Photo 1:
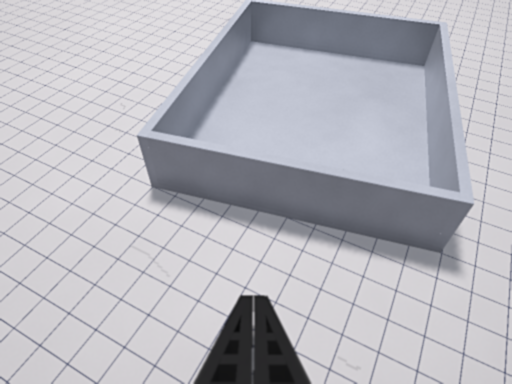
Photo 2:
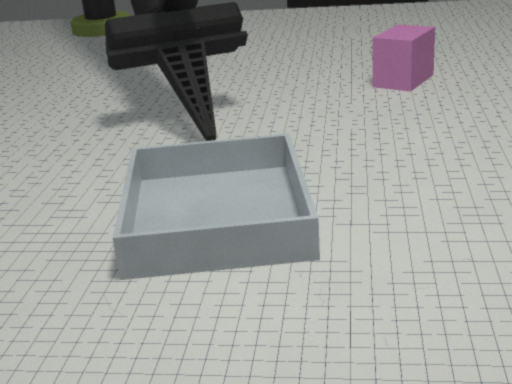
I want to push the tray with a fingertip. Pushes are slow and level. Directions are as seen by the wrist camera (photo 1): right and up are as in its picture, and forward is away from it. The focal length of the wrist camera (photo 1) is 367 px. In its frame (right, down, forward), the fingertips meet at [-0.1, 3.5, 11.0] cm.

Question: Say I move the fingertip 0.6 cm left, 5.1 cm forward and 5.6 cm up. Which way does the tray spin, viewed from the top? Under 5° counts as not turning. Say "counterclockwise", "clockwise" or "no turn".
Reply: clockwise

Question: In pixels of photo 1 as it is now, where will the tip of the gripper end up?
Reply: [239, 143]

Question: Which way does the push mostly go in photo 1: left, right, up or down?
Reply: up

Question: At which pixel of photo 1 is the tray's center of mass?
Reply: [317, 102]
